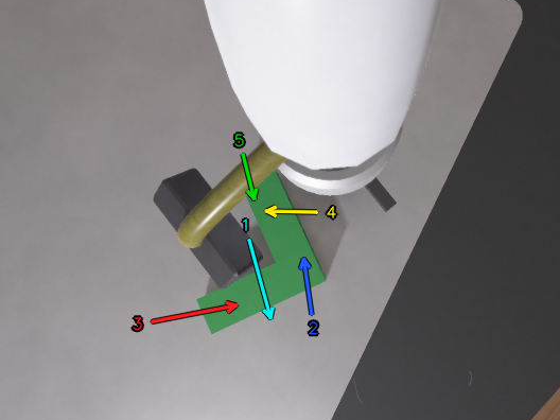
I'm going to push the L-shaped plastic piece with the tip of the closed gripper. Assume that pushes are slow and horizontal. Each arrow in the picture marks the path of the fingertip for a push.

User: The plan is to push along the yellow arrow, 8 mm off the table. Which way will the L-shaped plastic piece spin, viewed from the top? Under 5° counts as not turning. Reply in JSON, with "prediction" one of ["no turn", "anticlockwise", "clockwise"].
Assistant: {"prediction": "anticlockwise"}
